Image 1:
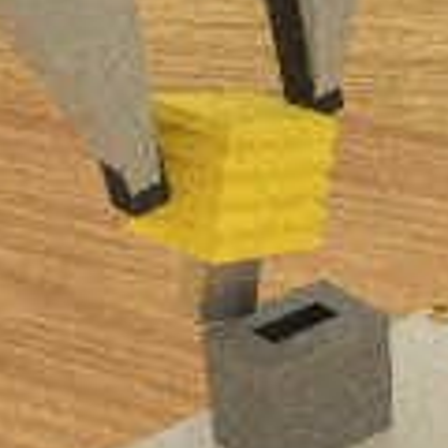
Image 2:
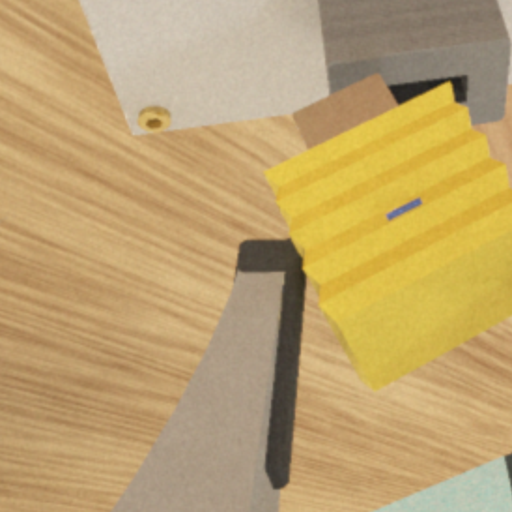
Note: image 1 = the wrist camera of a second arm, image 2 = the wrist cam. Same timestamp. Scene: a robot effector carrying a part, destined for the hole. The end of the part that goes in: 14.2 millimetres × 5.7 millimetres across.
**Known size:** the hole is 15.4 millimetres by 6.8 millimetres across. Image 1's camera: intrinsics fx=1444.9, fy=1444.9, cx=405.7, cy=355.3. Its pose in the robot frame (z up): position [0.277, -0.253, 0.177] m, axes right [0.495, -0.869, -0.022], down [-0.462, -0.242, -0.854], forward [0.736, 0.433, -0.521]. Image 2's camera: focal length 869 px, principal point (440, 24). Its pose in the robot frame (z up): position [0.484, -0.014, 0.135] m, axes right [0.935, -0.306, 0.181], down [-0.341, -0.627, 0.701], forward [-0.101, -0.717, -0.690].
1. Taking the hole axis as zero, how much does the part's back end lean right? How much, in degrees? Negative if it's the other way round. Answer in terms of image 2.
16
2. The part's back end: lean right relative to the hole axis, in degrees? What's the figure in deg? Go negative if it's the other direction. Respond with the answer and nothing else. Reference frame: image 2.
16
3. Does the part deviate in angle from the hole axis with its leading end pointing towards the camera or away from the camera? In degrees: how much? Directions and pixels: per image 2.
away, 2 deg
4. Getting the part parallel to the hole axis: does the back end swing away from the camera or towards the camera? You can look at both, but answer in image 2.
away
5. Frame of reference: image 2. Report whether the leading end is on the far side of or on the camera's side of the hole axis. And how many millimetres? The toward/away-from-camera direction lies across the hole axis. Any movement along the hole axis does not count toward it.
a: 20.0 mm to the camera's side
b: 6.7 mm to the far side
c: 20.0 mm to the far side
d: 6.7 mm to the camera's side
d
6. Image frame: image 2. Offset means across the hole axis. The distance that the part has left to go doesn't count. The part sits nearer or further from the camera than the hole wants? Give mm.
Nearer, 6.7 mm.
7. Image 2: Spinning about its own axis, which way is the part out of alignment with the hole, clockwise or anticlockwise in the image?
It's out anticlockwise.
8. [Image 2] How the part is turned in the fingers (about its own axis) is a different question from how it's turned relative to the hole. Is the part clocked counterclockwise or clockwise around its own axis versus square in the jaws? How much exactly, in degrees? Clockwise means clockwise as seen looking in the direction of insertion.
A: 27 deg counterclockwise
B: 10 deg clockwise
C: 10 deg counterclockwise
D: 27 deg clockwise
C
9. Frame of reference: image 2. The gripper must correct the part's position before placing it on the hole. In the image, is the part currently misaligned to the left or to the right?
To the left
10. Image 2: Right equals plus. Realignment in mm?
12.7 mm
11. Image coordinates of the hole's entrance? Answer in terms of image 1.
(296, 322)
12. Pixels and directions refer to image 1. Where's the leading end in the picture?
(216, 315)
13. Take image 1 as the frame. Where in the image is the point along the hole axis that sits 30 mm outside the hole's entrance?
(285, 170)
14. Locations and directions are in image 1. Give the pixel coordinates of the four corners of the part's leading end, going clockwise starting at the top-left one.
(177, 316), (232, 305), (253, 314), (199, 325)
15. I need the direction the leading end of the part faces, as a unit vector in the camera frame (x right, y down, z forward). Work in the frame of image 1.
[-0.15, 0.93, 0.32]
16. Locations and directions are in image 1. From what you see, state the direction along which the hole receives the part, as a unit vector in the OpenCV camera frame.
[0.02, 0.85, 0.52]
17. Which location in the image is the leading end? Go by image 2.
(339, 103)
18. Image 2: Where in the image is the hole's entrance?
(421, 94)
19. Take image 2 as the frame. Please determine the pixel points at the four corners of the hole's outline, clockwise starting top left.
(372, 87), (468, 74), (467, 102), (374, 114)
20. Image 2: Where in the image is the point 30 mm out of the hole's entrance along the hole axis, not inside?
(457, 261)
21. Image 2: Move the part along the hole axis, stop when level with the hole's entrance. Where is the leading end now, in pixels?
(336, 82)
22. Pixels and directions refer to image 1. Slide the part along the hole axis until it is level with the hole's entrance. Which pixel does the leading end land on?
(218, 336)
